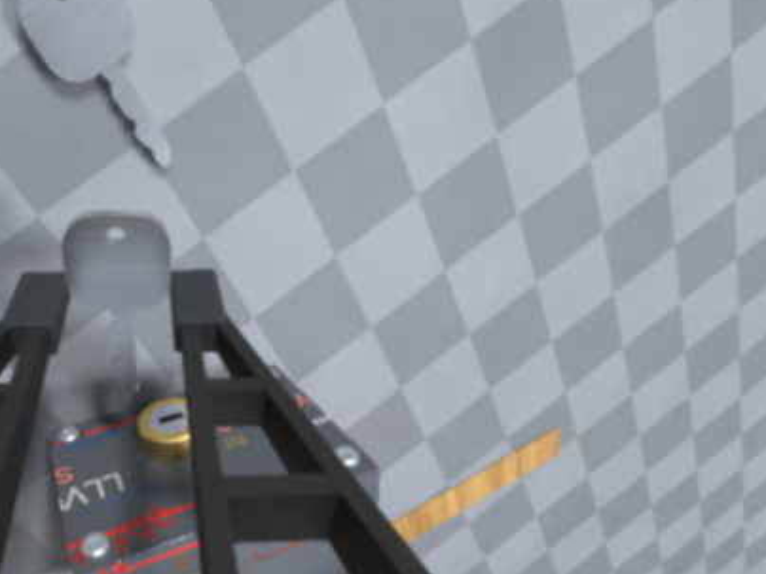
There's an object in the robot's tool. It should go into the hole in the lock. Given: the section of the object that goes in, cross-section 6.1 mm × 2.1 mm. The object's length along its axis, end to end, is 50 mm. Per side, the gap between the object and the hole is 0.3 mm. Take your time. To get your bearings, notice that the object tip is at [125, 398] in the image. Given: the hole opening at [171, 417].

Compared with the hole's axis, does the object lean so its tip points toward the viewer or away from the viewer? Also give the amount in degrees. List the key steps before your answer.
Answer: If it were straight, the object would be seen about 56° from end-on
It's seen about 48° from end-on
Its back end leans 56 - 48 = 8° toward the viewer, so its tip points away from the viewer
So: 8° away
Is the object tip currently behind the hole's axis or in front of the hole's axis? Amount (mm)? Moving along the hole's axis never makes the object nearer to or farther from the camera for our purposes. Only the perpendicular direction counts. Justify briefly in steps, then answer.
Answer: Tip at [125, 398], hole at [171, 417]
Gap along the axis ≈ 10.1 mm
Pushed straight in, it lands at [131, 430]
Its miss has a component of 4.8 px toward the viewer
Scale that way ≈ 2.4 px/mm
Offset = 4.8 / 2.4 = 2.0 mm
So: 2.0 mm in front
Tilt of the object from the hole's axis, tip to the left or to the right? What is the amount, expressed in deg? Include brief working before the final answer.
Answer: Tip at [125, 398]
30 mm back along its center line: [119, 296]
If it were straight, that would be at [104, 289]
The difference has a component of 14.5 px to the right
At about 4.48 px/mm, that's 14.5 / 4.48 = 3.2 mm
Its back end leans asin(3.2 / 30) = 6° that way, so its tip points to the left
So: 6° left
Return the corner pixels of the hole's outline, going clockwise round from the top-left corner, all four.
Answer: [157, 418], [181, 411], [184, 417], [160, 424]
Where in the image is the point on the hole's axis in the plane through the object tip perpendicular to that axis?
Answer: [166, 386]
